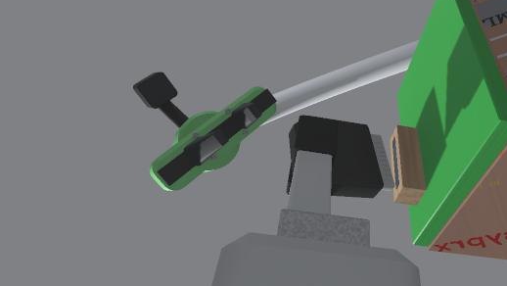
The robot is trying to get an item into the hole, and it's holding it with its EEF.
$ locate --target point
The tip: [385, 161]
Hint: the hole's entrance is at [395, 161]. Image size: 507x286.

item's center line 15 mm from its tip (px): [354, 158]
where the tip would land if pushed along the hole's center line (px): [396, 163]
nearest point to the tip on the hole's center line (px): [384, 160]
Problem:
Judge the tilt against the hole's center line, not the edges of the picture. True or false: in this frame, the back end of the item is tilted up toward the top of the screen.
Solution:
False
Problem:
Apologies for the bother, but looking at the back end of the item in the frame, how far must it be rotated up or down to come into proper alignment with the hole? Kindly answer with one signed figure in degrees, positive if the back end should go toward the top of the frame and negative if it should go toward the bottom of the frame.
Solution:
+2°
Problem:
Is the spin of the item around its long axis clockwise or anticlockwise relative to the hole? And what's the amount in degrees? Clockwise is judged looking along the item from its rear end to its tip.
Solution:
2° clockwise
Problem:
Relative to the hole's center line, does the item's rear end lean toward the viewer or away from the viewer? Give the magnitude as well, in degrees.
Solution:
18° toward
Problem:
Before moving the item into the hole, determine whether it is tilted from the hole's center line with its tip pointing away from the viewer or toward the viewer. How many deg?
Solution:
18° away
